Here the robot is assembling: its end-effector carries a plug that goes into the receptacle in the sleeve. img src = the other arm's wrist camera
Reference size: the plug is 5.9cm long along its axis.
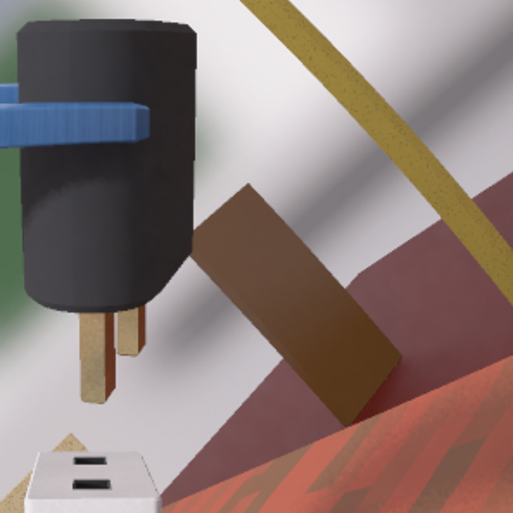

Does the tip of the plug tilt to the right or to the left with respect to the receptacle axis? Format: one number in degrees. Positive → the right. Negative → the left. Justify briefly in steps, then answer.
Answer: Tip at (115, 372)
50 mm back along its center line: (115, 76)
If it were straight, that would be at (115, 86)
The difference has a component of 2.0 px to the left
At about 6.12 px/mm, that's 2.0 / 6.12 = 0.3 mm
Its back end leans asin(0.3 / 50) = 0° that way
=> 0
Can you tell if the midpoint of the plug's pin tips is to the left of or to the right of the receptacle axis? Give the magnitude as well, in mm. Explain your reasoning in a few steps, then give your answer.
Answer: Tip at (115, 372), receptacle at (90, 471)
Gap along the axis ≈ 15.9 mm
Pushed straight in, it lands at (116, 463)
Its miss has a component of 25.3 px to the right
Scale that way ≈ 5.89 px/mm
Offset = 25.3 / 5.89 = 4.3 mm
=> right, 4.3 mm
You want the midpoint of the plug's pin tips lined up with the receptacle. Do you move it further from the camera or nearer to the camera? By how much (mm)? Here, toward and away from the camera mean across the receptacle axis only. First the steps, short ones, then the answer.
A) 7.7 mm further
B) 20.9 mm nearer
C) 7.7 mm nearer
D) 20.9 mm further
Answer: Tip at (115, 372), receptacle at (90, 471)
Gap along the axis ≈ 15.9 mm
Pushed straight in, it lands at (116, 463)
Its miss has a component of 7.8 px further from the camera
Scale that way ≈ 1.01 px/mm
Offset = 7.8 / 1.01 = 7.7 mm
=> C
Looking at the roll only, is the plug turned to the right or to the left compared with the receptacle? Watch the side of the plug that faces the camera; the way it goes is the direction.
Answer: left
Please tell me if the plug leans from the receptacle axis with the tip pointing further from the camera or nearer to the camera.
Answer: further
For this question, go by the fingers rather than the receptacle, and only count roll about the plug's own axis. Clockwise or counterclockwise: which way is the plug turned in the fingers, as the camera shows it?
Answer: clockwise
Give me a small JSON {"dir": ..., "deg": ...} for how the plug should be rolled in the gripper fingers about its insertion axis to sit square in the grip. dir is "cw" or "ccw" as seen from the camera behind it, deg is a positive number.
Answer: {"dir": "ccw", "deg": 17}
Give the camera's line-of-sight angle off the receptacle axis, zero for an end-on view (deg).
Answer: 80 degrees
